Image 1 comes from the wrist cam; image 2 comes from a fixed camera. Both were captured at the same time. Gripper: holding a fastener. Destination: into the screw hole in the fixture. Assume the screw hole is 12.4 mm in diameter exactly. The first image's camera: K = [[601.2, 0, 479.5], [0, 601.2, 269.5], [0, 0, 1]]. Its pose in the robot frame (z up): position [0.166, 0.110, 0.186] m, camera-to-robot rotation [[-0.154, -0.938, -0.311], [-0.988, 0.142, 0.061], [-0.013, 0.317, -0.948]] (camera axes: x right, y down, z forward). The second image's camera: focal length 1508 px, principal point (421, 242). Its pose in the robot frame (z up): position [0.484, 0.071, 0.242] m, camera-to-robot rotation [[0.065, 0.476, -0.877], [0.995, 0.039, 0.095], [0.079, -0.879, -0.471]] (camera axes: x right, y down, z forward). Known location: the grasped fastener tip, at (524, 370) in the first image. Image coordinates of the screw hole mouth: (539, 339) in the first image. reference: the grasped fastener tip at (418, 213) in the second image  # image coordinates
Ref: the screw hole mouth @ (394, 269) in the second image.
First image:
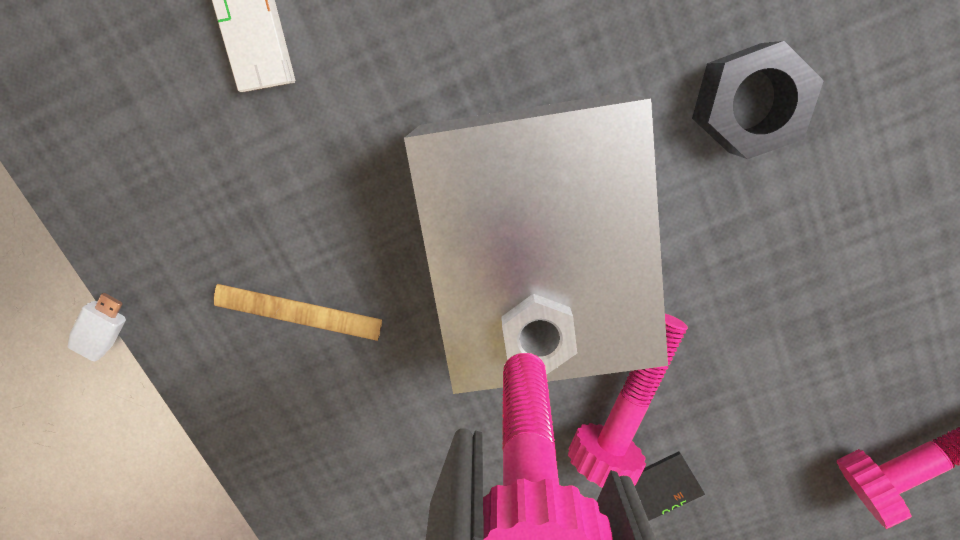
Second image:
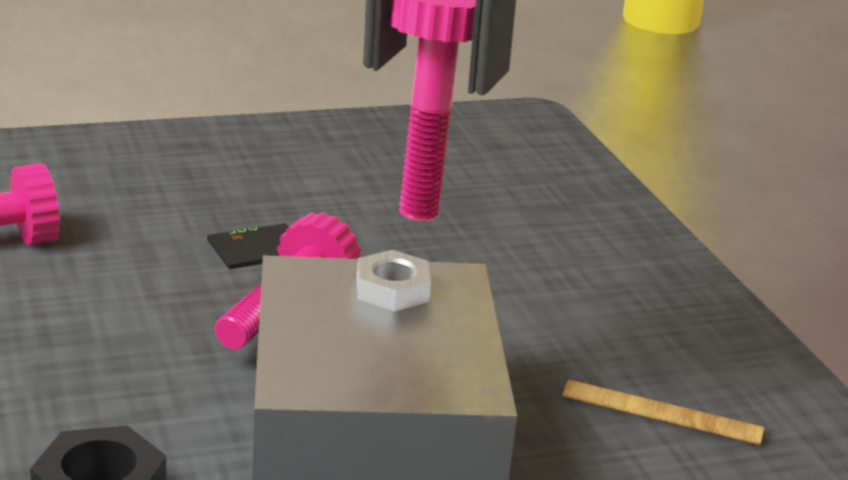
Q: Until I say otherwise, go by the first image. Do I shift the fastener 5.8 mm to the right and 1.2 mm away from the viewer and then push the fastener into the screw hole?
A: Not yet. Tilt the fastener's rear end 2° to the right and 5° toward the viewer, pivoting on its tip. Then make that move, and slide it straight in.
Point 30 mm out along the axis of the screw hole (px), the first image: (549, 389)
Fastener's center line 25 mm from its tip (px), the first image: (527, 428)
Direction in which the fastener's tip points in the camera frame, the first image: [0.04, -0.40, 0.92]
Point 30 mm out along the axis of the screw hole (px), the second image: (401, 180)
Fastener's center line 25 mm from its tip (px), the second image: (428, 134)
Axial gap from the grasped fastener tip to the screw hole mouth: 20.1 mm
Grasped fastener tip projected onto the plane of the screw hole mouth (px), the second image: (413, 272)
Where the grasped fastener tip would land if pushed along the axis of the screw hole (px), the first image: (520, 339)

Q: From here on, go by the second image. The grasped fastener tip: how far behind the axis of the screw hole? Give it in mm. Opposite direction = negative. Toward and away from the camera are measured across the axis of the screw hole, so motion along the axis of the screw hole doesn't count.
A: -0.6

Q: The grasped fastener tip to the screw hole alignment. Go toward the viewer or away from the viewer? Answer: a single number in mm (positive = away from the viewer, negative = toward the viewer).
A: +0.6
